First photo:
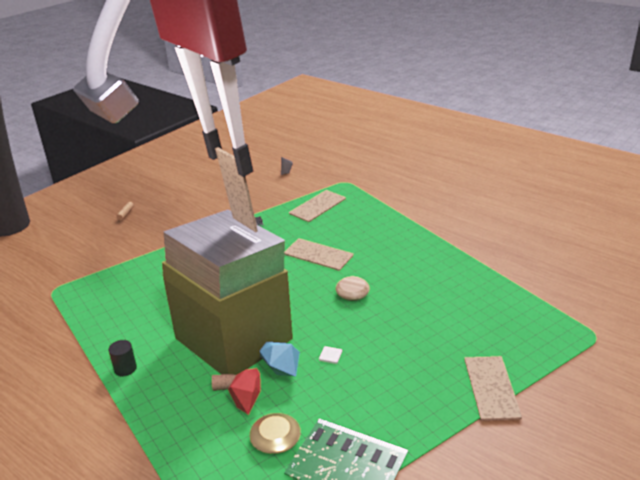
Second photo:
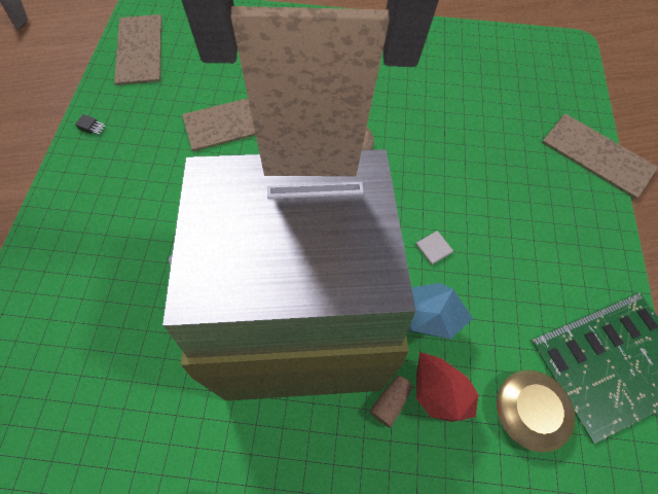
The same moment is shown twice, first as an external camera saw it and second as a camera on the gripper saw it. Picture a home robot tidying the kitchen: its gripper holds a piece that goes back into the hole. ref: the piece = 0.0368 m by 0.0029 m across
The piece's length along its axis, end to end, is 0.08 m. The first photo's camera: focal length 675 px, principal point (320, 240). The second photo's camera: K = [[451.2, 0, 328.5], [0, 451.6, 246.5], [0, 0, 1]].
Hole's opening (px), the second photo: (315, 188)
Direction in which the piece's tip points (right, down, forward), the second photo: [-0.04, 0.31, 0.95]
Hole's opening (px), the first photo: (245, 233)
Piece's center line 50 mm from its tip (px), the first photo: (235, 182)
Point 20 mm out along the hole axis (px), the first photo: (245, 215)
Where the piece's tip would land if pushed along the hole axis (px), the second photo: (310, 186)
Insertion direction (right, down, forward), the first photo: [-0.05, 0.88, 0.47]
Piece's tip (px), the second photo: (310, 173)
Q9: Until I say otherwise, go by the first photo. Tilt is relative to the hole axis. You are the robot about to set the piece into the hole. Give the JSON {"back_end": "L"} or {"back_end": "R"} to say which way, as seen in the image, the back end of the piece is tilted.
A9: {"back_end": "L"}
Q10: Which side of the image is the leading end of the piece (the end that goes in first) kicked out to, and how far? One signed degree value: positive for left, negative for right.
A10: -11°
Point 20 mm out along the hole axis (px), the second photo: (314, 154)
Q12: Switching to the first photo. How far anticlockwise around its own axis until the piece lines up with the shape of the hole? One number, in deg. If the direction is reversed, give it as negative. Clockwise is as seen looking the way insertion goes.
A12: 3
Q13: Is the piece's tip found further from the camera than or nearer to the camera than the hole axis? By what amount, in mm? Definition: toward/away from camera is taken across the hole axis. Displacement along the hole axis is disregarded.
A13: Further, 2.3 mm
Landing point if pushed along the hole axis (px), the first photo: (245, 232)
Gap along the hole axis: 8.2 mm
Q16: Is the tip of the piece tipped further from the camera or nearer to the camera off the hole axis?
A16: Further
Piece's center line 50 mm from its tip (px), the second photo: (310, 93)
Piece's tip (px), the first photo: (245, 224)
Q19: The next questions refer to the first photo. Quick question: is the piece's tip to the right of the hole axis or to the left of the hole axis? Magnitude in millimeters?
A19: 0.0 mm
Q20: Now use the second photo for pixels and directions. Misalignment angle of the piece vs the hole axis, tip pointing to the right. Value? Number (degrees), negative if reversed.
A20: -1
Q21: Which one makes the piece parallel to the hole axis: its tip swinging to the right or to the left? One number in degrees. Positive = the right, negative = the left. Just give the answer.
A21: 1
